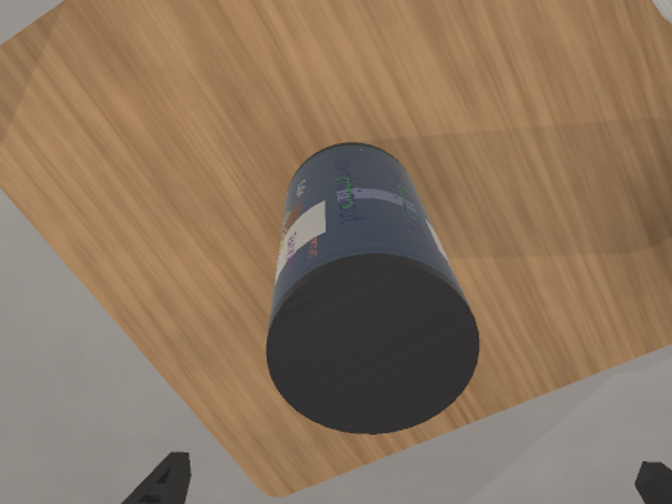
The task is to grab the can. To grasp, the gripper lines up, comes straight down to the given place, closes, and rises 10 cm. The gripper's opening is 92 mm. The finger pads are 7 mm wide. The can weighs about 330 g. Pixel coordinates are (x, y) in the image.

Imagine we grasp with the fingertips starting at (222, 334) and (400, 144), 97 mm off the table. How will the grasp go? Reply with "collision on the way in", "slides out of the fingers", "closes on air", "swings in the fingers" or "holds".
slides out of the fingers
